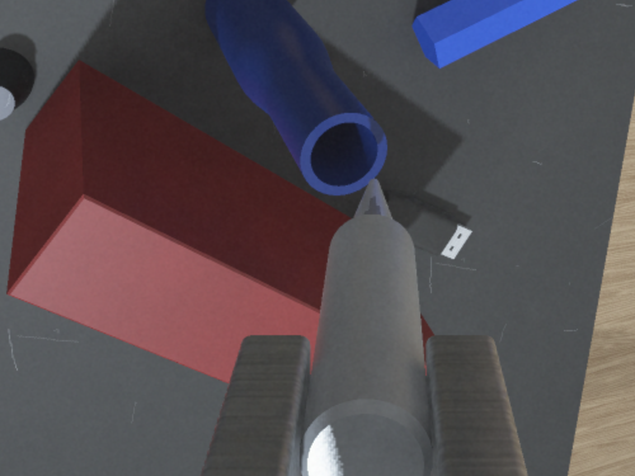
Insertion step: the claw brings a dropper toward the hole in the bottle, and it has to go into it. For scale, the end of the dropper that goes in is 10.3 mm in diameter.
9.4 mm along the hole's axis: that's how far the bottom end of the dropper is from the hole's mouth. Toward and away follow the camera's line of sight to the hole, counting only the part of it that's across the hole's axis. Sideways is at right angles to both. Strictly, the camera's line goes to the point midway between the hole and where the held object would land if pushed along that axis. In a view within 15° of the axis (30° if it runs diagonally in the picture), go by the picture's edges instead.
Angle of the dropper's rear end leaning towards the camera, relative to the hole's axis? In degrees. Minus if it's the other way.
18
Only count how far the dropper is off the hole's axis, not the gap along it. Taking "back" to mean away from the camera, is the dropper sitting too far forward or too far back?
too far back
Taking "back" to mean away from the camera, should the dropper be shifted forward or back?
forward
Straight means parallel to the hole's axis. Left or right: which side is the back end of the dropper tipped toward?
Left
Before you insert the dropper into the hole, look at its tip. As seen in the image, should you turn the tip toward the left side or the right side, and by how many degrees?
The left side, 13 degrees
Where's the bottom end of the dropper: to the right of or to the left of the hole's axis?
Right
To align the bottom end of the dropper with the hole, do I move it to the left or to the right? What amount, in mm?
Left, 1.6 mm
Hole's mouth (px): (344, 154)
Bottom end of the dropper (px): (373, 183)
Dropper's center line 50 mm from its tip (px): (370, 310)
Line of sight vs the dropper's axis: 21 degrees
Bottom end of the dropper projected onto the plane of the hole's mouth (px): (359, 162)
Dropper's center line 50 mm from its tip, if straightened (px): (487, 342)
